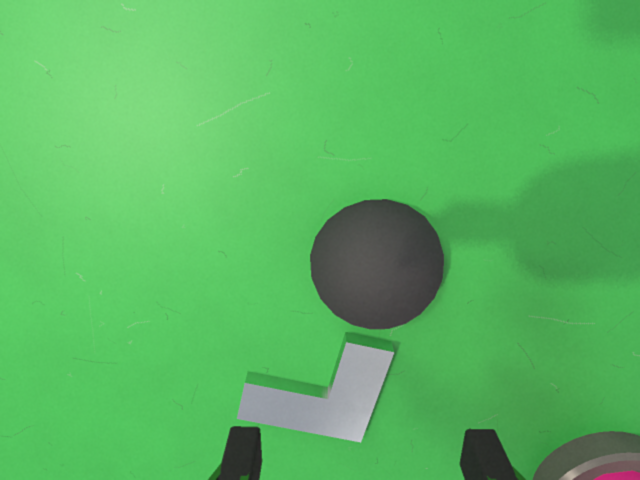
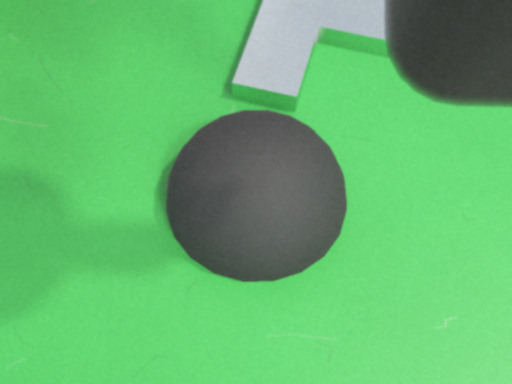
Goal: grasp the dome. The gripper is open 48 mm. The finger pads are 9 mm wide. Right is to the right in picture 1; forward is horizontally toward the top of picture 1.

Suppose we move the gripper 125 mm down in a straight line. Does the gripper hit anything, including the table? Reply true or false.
true
